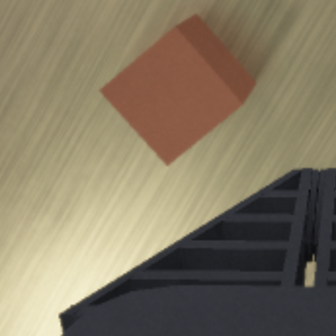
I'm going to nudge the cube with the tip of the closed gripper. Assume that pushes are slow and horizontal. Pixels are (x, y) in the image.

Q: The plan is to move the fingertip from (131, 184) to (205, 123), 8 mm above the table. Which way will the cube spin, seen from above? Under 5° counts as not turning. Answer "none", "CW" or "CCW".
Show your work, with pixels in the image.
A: In the image, it goes mostly right.
The center of mass is at (182, 86). Projected to the push's height, it's at (188, 80).
The push's line passes below the center of mass.
Pushing right, below the center of mass, turns it counterclockwise.
Answer: CCW
